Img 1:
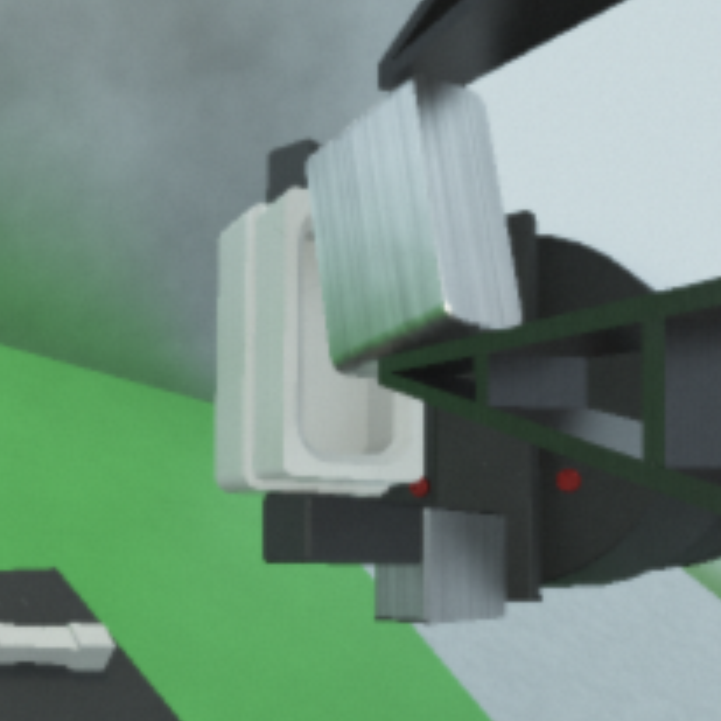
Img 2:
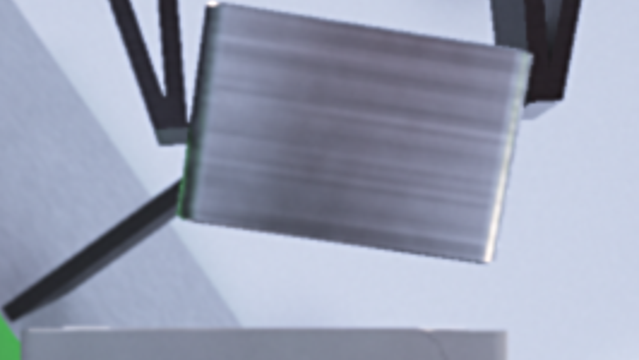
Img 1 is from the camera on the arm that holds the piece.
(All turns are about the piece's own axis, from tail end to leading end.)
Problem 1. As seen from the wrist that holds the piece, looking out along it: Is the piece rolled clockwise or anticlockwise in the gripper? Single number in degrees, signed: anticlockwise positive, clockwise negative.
-2
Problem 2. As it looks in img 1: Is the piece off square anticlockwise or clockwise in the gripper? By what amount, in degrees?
clockwise, 2 deg
